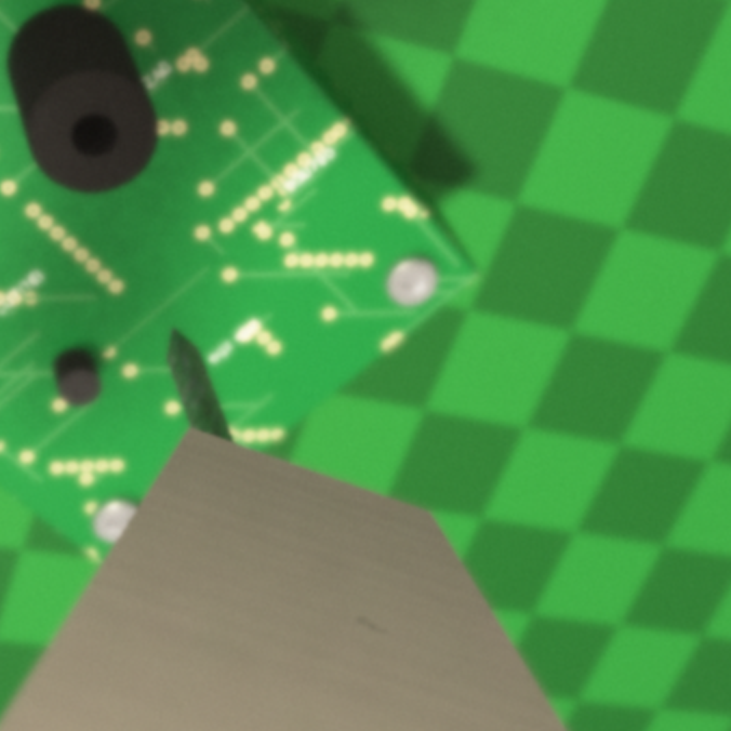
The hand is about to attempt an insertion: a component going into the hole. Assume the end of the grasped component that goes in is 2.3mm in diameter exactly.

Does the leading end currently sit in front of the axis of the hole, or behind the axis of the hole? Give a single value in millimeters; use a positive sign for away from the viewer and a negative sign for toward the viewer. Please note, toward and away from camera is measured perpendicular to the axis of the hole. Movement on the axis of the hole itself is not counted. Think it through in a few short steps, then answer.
Leading end at (173, 329), hole at (94, 135)
Gap along the axis ≈ 31.8 mm
Pushed straight in, it lands at (99, 124)
Its miss has a component of 9.1 px toward the viewer
Scale that way ≈ 11.67 px/mm
Offset = 9.1 / 11.67 = 0.8 mm
Final answer: -0.8
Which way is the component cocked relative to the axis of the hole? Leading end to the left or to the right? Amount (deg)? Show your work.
Leading end at (173, 329)
10 mm back along its center line: (204, 412)
If it were straight, that would be at (203, 412)
The difference has a component of 0.5 px to the right
At about 16.03 px/mm, that's 0.5 / 16.03 = 0.0 mm
Its rear end leans asin(0.0 / 10) = 0° that way
Final answer: 0 degrees
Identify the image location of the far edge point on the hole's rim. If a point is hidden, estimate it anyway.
(101, 155)
